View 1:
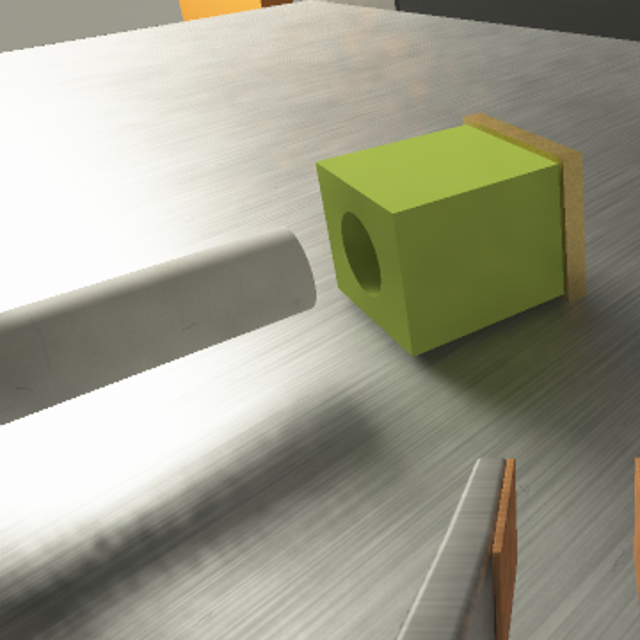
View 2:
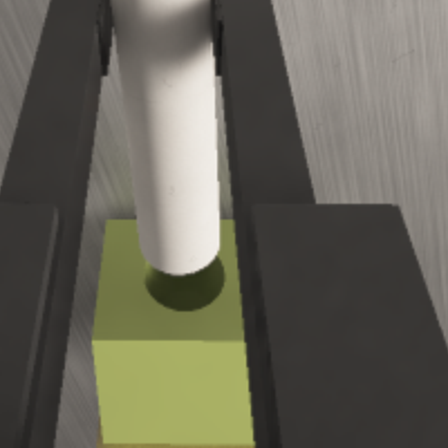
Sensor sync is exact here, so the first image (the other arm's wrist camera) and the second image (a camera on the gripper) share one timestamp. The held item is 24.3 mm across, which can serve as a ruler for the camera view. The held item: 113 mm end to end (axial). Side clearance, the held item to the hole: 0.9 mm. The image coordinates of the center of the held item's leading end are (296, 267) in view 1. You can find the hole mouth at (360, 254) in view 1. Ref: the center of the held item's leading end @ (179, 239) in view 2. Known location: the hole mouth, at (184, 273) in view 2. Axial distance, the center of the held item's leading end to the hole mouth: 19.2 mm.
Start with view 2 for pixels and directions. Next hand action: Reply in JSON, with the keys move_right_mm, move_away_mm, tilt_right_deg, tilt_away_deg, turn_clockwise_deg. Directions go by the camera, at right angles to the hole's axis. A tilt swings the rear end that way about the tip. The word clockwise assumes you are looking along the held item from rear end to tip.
{"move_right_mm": 1.4, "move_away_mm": 3.0, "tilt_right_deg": 3, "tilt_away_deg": 0, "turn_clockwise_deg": 0}
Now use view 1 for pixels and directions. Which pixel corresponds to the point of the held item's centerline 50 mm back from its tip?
(96, 336)
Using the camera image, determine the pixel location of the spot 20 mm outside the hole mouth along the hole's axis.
(293, 276)
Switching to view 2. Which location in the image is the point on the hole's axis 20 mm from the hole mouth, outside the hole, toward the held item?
(184, 229)
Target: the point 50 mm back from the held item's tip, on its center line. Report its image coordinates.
(169, 106)
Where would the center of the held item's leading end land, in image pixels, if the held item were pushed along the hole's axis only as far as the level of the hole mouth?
(179, 282)
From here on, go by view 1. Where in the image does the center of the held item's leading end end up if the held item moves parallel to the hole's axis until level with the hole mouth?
(361, 246)
